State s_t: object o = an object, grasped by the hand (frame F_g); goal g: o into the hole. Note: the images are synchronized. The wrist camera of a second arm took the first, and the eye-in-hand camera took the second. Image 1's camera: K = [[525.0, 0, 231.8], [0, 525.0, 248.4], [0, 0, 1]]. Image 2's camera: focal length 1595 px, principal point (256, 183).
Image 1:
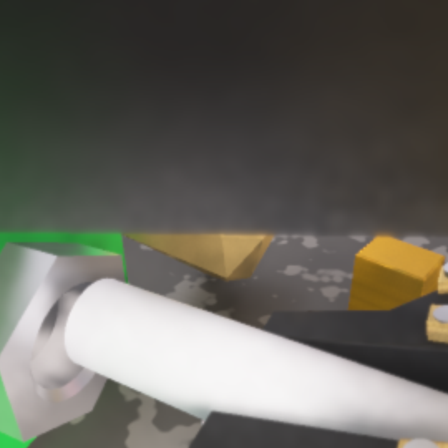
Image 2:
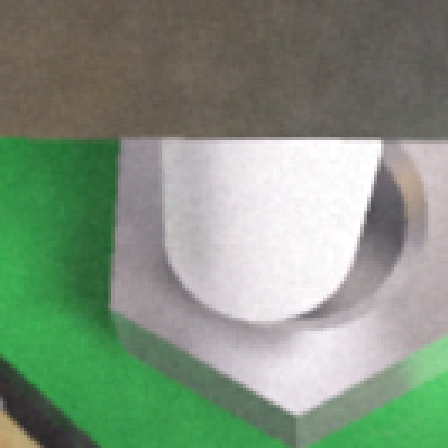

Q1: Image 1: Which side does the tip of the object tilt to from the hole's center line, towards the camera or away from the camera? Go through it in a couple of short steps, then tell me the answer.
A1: Tip at (97, 321)
50 mm back along its center line: (324, 410)
If it were straight, that would be at (329, 397)
The difference has a component of 1.6 px towards the camera
At about 0.77 px/mm, that's 1.6 / 0.77 = 2.1 mm
Its rear end leans asin(2.1 / 50) = 2° that way, so its tip points away from the camera
So: Away

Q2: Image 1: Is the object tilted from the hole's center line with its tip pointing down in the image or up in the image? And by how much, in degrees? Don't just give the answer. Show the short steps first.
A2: Tip at (97, 321)
50 mm back along its center line: (324, 410)
If it were straight, that would be at (329, 397)
The difference has a component of 13.8 px down in the image
At about 5.93 px/mm, that's 13.8 / 5.93 = 2.3 mm
Its rear end leans asin(2.3 / 50) = 3° that way, so its tip points up in the image
So: 3 deg up

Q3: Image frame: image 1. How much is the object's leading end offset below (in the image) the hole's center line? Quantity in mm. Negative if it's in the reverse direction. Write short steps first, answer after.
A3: Tip at (97, 321), hole at (76, 341)
Gap along the axis ≈ 3.3 mm
Pushed straight in, it lands at (85, 317)
Its miss has a component of 25.7 px up in the image
Scale that way ≈ 4.88 px/mm
Offset = 25.7 / 4.88 = 5.3 mm
So: -5.3
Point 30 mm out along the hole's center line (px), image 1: (202, 386)
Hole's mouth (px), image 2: (299, 211)
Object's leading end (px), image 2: (260, 231)
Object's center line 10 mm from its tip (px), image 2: (264, 188)
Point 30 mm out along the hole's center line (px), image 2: (300, 65)
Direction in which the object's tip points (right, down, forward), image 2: [-0.04, 0.42, 0.91]
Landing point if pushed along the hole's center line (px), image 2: (261, 244)

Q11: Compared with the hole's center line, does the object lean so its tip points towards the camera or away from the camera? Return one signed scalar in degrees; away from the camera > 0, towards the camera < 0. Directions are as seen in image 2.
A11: 0

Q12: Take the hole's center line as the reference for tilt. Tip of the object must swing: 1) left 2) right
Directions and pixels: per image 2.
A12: 2
